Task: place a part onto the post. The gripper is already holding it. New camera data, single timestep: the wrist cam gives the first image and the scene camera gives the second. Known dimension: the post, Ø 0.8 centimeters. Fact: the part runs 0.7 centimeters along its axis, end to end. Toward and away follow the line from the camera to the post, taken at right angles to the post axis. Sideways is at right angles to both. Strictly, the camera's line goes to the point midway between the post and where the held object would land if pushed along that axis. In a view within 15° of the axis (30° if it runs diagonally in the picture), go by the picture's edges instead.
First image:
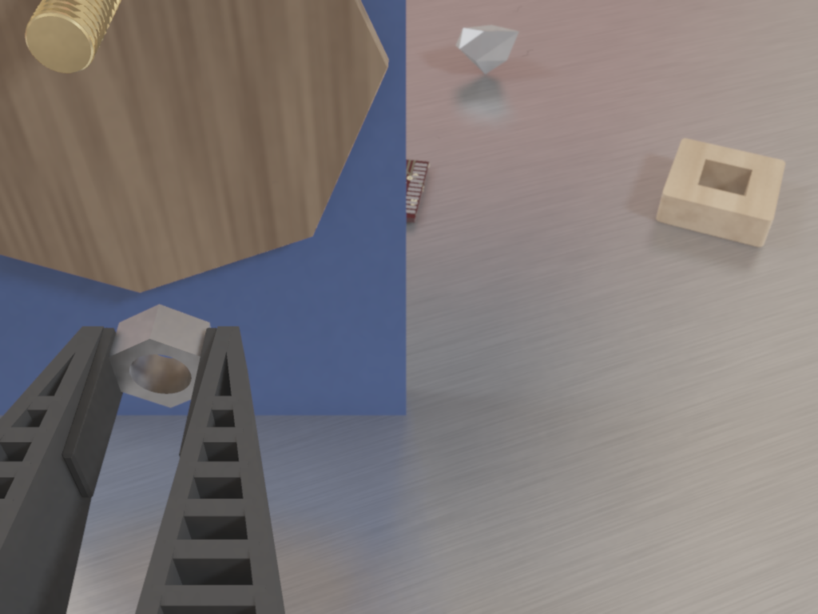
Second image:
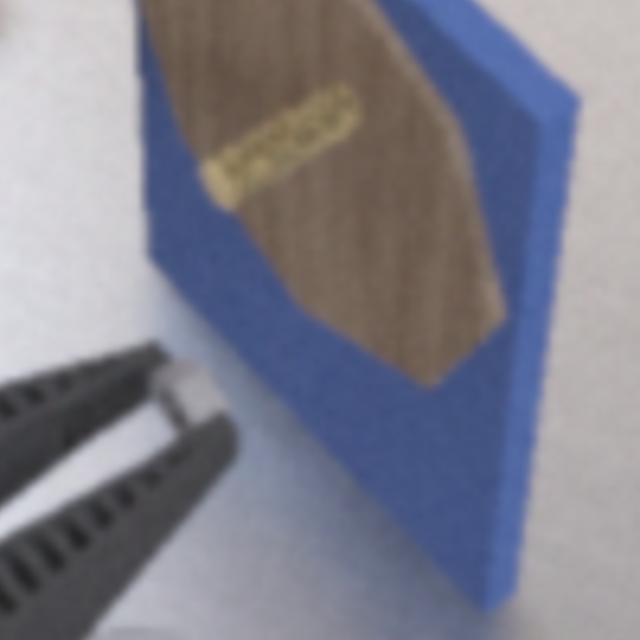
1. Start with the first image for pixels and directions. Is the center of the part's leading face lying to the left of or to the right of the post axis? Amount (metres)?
Right, 0.025 m
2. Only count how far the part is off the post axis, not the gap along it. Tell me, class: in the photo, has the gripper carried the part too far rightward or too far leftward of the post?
It has carried it too far rightward.
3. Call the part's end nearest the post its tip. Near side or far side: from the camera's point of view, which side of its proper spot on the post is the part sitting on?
Far side
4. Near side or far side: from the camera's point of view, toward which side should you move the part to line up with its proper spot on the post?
Near side
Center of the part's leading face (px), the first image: [169, 338]
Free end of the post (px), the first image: [59, 45]
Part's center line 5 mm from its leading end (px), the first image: [163, 364]
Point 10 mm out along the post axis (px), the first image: [33, 91]
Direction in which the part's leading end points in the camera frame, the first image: [0.00, -0.71, 0.70]
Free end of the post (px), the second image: [216, 186]
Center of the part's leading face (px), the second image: [207, 392]
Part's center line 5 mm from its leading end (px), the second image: [183, 407]
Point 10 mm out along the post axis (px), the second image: [165, 218]
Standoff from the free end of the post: 0.007 m
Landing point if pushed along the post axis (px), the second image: [241, 369]
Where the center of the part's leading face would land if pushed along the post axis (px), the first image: [178, 303]
